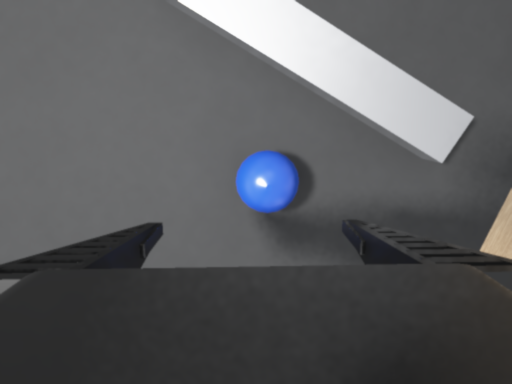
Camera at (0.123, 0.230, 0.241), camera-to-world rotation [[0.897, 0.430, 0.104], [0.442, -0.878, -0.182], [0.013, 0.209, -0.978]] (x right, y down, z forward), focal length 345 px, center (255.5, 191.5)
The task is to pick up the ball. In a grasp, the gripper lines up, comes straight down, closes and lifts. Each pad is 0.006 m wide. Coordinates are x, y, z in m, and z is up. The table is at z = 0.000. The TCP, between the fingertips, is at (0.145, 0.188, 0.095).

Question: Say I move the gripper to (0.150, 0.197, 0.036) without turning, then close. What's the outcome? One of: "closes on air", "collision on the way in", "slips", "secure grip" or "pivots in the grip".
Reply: slips

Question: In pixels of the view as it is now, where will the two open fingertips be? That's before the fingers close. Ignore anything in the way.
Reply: (201, 189) and (331, 187)

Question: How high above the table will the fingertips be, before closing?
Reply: 0.036 m
